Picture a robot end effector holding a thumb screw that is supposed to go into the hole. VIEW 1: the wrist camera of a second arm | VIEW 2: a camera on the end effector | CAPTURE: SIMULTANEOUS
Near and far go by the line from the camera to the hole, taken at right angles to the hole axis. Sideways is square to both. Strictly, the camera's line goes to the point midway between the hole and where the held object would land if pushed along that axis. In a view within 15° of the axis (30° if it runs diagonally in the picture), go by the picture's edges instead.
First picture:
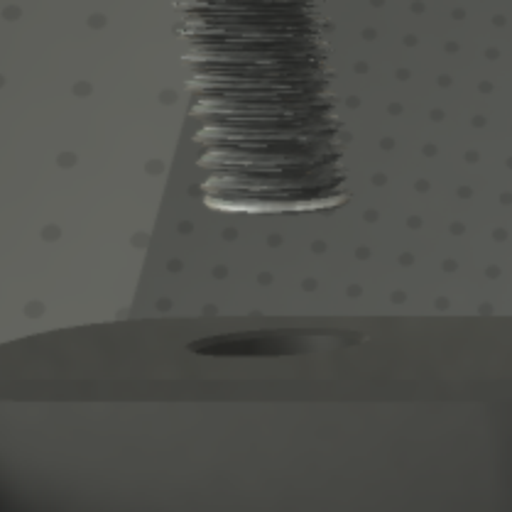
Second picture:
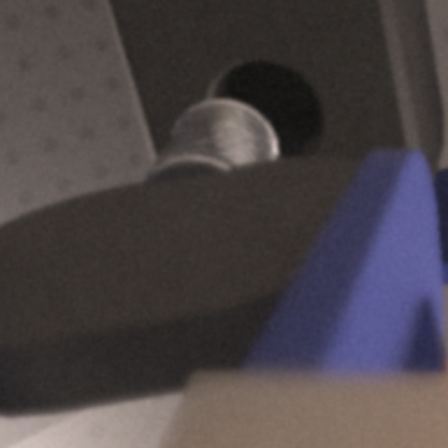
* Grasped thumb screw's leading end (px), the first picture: (280,203)
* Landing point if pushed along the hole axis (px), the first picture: (298,338)
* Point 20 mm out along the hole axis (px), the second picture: (198,227)
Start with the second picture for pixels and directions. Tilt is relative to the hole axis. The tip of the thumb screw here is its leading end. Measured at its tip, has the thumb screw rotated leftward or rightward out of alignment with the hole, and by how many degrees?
Leftward, 3°
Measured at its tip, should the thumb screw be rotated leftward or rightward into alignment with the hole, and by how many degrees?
Rightward, 3°
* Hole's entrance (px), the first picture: (278,341)
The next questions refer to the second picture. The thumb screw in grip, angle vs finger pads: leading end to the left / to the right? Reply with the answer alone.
Left
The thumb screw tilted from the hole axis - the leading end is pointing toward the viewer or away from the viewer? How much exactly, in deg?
Away, 5°
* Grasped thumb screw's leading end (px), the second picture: (226,145)
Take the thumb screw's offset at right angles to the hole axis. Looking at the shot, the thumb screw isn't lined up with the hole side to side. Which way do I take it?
Right
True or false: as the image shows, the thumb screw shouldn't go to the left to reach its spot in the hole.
True
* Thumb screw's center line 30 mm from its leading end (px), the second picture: (134,349)
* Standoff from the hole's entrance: 7.5 mm
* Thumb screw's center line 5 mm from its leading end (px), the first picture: (266,109)
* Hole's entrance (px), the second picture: (265,114)
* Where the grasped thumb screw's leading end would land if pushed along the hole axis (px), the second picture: (250,108)
